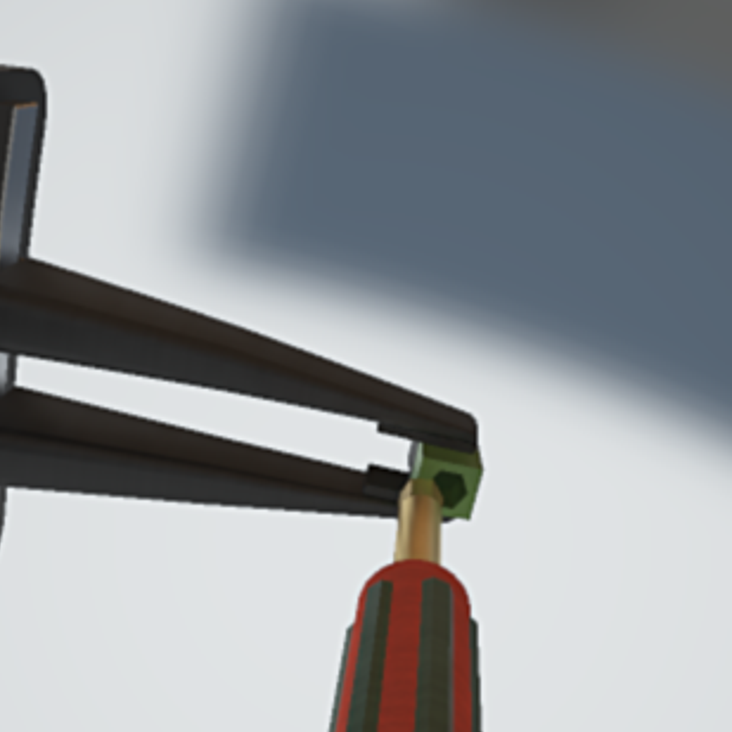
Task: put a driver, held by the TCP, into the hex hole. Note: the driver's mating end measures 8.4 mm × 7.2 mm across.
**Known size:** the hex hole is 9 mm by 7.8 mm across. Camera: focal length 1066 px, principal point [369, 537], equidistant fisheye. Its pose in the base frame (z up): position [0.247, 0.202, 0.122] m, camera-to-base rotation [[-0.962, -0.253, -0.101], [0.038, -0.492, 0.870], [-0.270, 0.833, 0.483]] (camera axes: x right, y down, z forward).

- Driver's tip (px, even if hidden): [421, 495]
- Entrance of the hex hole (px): [446, 489]
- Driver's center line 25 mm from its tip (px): [418, 548]
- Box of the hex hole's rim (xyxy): [425, 470, 467, 508]
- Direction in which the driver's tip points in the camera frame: [0.07, -0.41, 0.91]
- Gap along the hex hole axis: 1.7 mm
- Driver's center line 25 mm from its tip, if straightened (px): [424, 552]
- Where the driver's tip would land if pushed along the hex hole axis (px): [421, 491]

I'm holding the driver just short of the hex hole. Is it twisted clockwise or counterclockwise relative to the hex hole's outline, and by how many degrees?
Counterclockwise, 10 degrees.

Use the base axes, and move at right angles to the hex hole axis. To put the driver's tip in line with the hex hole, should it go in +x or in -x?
-x

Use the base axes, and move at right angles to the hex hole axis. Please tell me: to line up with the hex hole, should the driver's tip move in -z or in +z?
-z

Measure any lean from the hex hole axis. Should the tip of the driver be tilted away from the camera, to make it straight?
No

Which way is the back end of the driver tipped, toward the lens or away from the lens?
Toward the lens

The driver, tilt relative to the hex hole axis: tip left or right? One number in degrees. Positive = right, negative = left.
3

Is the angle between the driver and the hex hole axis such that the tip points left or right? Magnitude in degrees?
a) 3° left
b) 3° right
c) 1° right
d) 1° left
b

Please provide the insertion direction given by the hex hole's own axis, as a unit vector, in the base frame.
[0.00, 1.00, 0.06]

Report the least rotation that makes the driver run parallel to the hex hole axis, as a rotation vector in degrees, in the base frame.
[-1, 0, -3]
